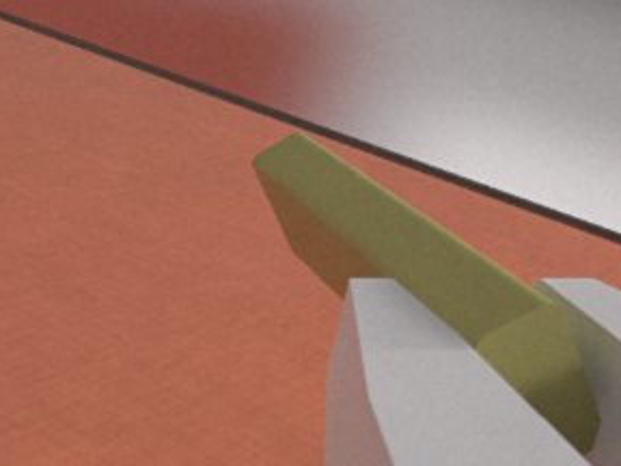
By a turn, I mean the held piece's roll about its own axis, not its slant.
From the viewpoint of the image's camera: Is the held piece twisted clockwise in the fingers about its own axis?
no
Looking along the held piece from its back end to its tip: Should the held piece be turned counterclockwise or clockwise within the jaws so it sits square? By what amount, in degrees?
31 deg clockwise
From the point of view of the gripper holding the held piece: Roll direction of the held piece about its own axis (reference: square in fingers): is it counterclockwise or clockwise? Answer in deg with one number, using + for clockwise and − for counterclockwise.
-31
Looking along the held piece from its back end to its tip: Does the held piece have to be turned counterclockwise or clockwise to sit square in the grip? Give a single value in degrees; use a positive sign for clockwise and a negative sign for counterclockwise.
31
